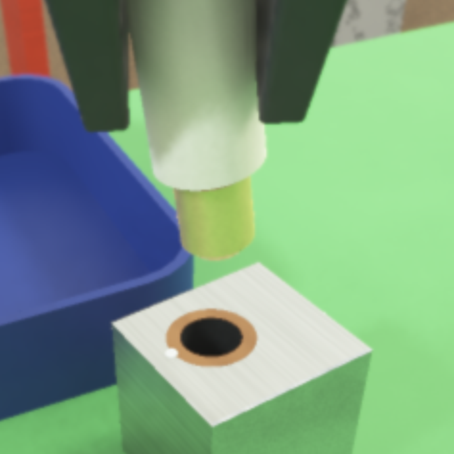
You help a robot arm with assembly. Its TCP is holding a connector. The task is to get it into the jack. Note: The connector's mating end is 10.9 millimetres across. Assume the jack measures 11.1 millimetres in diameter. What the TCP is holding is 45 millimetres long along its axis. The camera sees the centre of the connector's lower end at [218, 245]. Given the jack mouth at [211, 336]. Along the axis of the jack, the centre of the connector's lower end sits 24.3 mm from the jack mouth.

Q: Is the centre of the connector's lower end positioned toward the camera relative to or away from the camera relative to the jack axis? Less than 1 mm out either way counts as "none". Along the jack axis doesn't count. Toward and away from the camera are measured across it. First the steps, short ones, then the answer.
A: Lower end at [218, 245], jack at [211, 336]
Gap along the axis ≈ 24.3 mm
Pushed straight in, it lands at [215, 367]
Its miss has a component of 30.7 px toward the camera
Scale that way ≈ 3.77 px/mm
Offset = 30.7 / 3.77 = 8.1 mm
So: toward

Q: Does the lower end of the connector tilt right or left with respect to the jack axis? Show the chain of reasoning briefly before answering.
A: Lower end at [218, 245]
30 mm back along its center line: [194, 43]
If it were straight, that would be at [224, 39]
The difference has a component of 29.9 px left
At about 8.08 px/mm, that's 29.9 / 8.08 = 3.7 mm
Its top leans asin(3.7 / 30) = 7° that way, so its lower end points right
So: right
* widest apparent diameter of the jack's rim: 63 px
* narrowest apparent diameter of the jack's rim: 40 px
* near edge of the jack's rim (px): [210, 357]
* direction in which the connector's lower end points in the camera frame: [0.19, 0.70, 0.69]
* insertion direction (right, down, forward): [0.06, 0.71, 0.70]
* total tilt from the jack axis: 7°
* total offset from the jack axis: 8.2 mm
